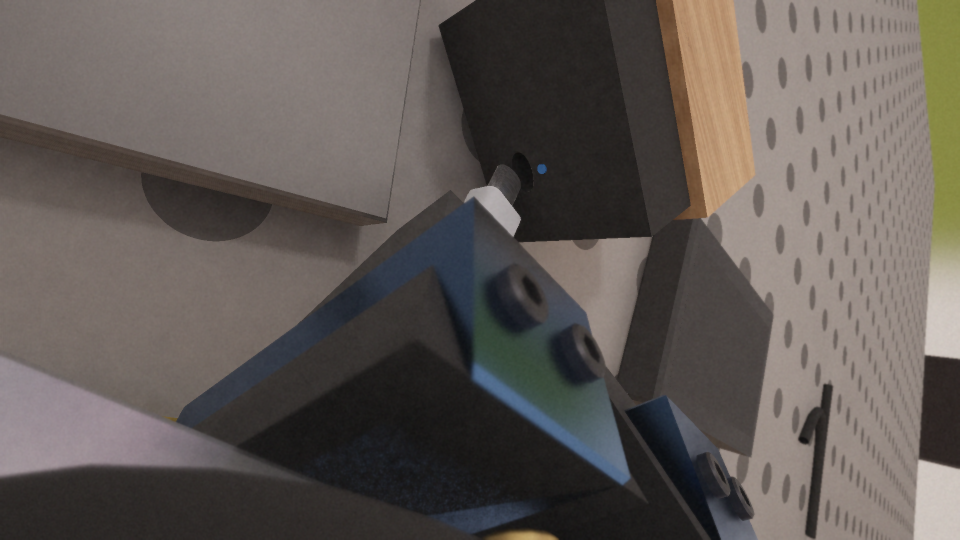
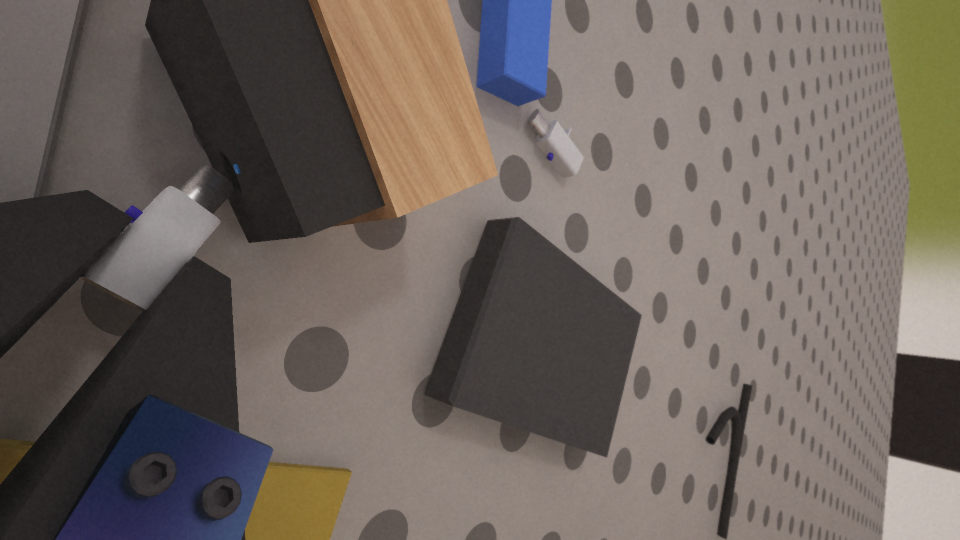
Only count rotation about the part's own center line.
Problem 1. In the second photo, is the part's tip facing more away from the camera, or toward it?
Away
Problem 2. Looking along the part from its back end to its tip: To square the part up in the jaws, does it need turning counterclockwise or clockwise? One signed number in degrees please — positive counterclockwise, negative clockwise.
6.2
